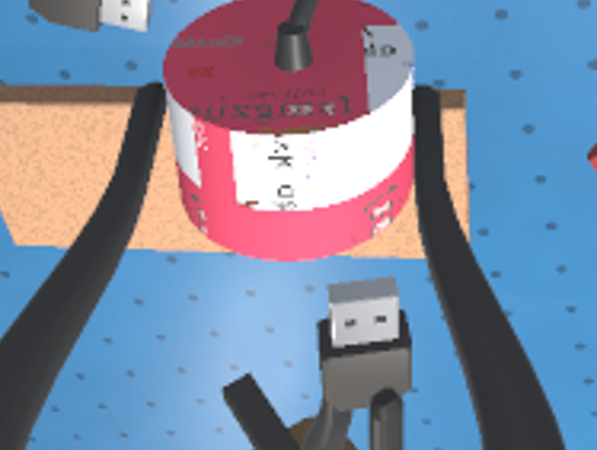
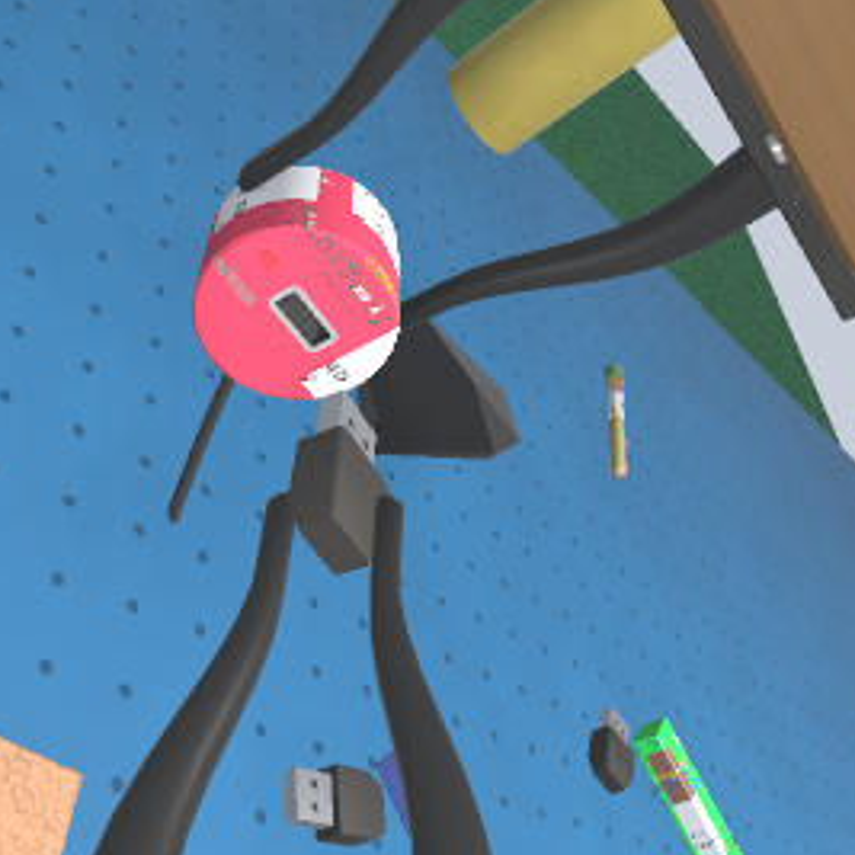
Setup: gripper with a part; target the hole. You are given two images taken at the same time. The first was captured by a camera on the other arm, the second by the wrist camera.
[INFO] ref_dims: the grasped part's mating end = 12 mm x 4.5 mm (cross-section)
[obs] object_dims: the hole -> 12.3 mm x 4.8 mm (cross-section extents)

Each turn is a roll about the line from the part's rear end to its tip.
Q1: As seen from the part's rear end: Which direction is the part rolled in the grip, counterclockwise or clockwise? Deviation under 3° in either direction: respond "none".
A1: counterclockwise
